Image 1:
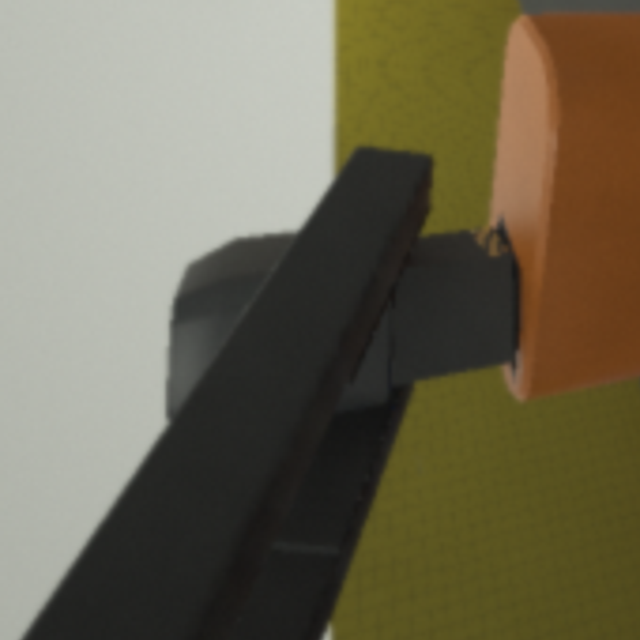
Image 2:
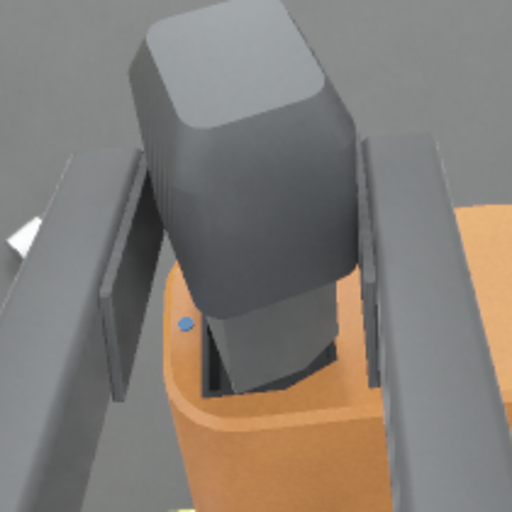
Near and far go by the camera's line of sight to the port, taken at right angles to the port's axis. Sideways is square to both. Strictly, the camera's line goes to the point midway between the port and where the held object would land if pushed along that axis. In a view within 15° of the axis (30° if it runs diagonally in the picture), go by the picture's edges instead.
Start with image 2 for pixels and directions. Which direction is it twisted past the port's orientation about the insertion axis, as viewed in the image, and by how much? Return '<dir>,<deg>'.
counterclockwise,16
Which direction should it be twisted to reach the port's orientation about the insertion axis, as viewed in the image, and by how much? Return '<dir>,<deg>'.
clockwise,16
